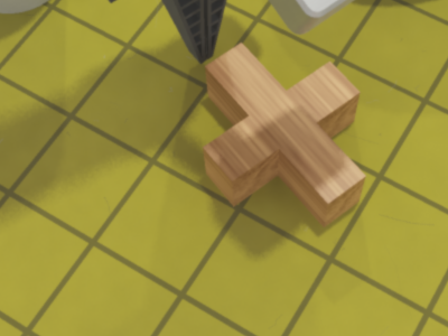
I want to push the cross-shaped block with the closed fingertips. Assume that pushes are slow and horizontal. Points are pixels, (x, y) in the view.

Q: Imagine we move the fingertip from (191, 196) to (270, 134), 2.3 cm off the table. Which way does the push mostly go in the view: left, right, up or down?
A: right

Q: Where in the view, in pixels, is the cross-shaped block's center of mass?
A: (282, 133)

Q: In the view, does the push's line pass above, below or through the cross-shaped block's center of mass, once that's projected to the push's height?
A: Through it

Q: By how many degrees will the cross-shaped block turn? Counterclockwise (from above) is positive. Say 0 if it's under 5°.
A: 0
